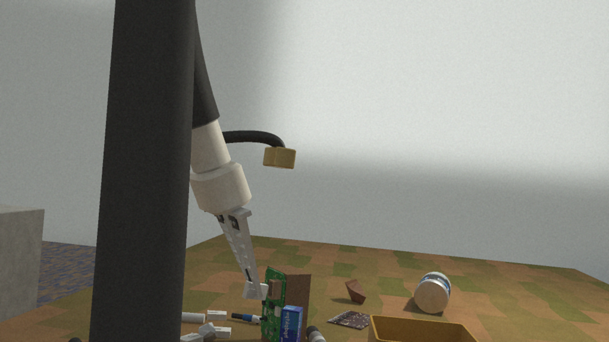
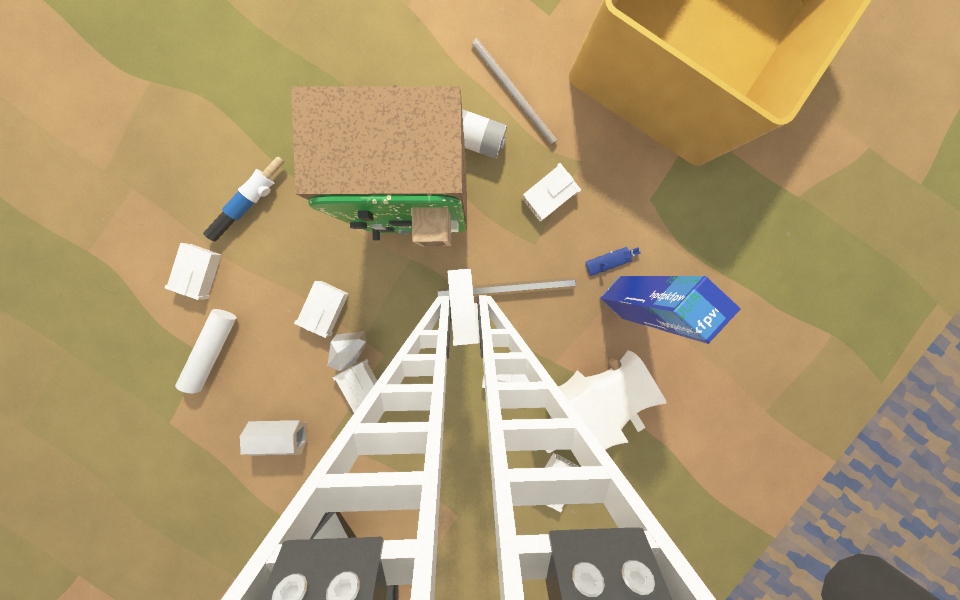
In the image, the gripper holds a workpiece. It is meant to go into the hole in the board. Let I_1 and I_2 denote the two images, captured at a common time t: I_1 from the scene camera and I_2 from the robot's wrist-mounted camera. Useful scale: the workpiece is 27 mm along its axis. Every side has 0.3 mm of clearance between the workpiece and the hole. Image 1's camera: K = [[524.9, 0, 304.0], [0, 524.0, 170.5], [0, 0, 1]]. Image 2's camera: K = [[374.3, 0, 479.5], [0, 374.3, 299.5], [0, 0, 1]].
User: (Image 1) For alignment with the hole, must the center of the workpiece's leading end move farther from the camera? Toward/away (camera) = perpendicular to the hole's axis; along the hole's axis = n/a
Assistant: Yes

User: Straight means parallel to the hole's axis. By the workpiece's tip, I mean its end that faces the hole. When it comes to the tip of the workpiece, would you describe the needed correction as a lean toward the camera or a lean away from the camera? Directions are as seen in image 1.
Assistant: Toward
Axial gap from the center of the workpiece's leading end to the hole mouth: 11.6 mm
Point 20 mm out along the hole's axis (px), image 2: [434, 295]
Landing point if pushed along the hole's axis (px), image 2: [459, 243]
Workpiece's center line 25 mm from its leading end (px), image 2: [465, 337]
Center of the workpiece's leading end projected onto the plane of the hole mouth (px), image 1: [274, 291]
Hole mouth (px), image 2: [433, 243]

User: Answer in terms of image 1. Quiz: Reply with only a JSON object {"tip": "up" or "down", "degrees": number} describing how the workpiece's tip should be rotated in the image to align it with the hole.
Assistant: {"tip": "up", "degrees": 7.9}

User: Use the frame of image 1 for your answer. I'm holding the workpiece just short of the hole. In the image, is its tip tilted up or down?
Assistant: Down
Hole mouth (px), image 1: [270, 289]
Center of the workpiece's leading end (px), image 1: [265, 292]
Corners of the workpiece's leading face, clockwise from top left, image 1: [265, 283], [268, 285], [265, 300], [261, 298]

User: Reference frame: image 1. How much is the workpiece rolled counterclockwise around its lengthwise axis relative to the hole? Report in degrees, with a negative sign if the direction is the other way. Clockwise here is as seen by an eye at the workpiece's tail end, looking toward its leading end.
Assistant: -1.5
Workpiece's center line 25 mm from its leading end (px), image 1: [247, 289]
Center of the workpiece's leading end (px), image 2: [459, 273]
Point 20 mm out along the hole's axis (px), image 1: [255, 290]
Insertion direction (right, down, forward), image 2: [-0.01, -1.00, -0.07]
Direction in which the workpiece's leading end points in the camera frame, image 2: [-0.09, -0.99, 0.10]
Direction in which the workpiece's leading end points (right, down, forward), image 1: [0.80, 0.23, 0.56]
